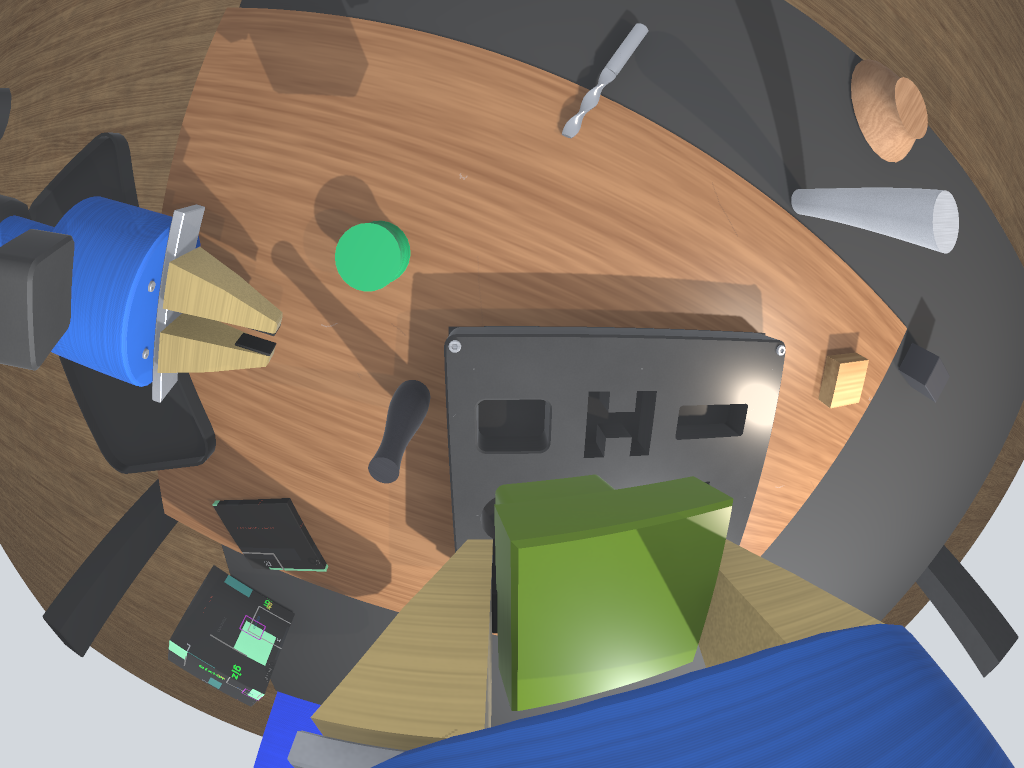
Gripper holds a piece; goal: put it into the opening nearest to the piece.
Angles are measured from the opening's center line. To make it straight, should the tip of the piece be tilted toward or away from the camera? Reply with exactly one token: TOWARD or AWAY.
TOWARD
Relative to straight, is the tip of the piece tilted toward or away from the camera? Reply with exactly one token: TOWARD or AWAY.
AWAY
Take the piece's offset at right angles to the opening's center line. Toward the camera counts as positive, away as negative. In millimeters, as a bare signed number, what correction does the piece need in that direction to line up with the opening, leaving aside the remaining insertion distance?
-8
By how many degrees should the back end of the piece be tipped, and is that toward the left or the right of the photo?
11.8°, toward the left.
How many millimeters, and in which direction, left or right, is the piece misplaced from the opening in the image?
8 mm, right
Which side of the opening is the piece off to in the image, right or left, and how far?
Right, 8 mm
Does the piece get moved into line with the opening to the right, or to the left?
left
